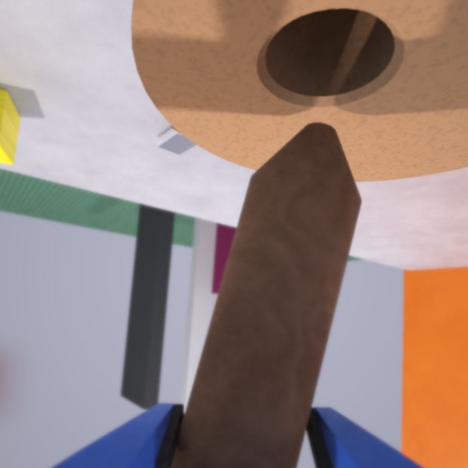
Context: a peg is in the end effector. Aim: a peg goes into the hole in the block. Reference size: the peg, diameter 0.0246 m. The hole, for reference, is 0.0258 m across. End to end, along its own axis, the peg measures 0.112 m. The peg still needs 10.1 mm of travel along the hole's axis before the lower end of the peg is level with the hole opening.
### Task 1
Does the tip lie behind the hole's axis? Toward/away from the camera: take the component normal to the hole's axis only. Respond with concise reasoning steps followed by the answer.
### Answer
Tip at (320, 131), hole at (326, 67)
Gap along the axis ≈ 10.1 mm
Pushed straight in, it lands at (322, 89)
Its miss has a component of 22.0 px away from the viewer
Scale that way ≈ 2.96 px/mm
Offset = 22.0 / 2.96 = 7.4 mm
Answer: Yes
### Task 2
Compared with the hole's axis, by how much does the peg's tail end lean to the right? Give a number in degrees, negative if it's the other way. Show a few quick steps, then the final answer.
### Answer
Tip at (320, 131)
50 mm back along its center line: (262, 350)
If it were straight, that would be at (310, 358)
The difference has a component of 47.9 px to the left
At about 4.83 px/mm, that's 47.9 / 4.83 = 9.9 mm
Its tail end leans asin(9.9 / 50) = 11° that way, so its tip points to the right
Answer: -11
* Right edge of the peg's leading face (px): (336, 133)
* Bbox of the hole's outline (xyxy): [264, 16, 394, 103]
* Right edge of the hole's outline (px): (393, 61)
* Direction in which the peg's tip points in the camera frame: [0.26, -0.96, 0.10]
